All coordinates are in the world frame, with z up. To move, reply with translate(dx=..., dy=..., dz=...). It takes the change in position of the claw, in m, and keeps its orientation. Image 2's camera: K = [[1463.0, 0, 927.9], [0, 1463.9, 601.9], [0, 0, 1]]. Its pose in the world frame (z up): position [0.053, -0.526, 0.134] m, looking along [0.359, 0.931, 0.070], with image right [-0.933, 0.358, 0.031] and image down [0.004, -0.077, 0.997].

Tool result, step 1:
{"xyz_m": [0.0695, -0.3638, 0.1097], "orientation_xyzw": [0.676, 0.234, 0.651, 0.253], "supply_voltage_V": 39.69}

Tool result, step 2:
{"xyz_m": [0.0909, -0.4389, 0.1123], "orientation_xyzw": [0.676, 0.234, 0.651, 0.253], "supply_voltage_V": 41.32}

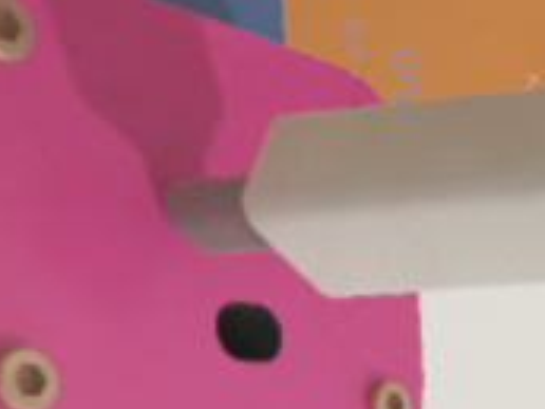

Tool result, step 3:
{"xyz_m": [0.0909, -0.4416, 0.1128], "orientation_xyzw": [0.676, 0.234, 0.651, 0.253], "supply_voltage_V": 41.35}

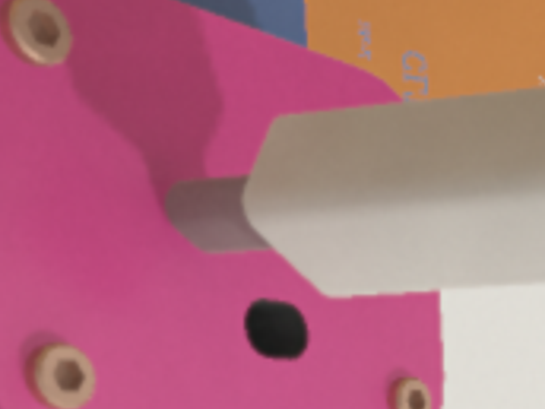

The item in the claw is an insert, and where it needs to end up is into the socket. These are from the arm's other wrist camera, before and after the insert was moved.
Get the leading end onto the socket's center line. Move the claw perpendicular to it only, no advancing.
translate(dx=0.0000, dy=0.0074, dz=0.0074)
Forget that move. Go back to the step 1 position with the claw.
translate(dx=-0.0214, dy=0.0778, dz=-0.0031)
